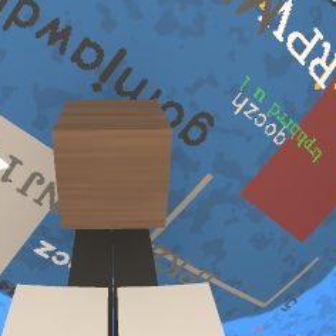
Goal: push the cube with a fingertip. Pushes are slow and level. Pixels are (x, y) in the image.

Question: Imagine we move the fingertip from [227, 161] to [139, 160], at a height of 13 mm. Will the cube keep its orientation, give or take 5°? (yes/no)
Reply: yes
